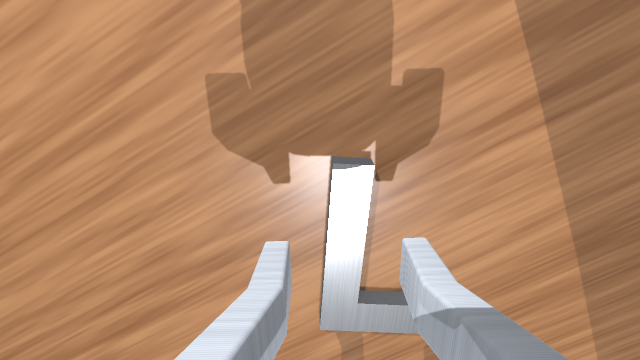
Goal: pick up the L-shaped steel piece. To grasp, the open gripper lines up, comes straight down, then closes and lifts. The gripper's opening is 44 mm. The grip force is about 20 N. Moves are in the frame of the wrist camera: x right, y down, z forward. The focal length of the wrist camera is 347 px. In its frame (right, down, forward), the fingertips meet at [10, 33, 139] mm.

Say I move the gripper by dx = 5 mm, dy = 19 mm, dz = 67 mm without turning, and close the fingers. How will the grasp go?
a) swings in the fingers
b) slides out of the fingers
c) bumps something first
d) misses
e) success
e

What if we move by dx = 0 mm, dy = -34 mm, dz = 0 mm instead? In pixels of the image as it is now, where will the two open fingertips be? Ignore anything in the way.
[289, 178] and [399, 175]

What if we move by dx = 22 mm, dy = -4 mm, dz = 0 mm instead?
[345, 253] and [455, 251]

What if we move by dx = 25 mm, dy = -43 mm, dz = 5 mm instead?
[353, 157] and [459, 154]
